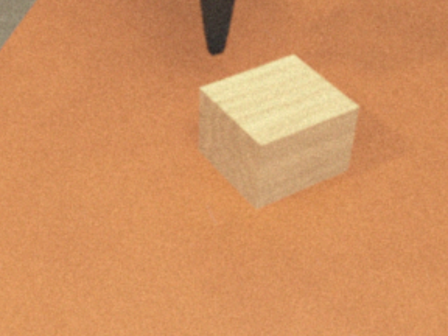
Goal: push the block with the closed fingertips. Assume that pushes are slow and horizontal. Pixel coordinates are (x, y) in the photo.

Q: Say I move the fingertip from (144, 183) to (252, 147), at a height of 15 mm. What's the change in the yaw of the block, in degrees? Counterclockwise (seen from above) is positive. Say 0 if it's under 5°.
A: 0
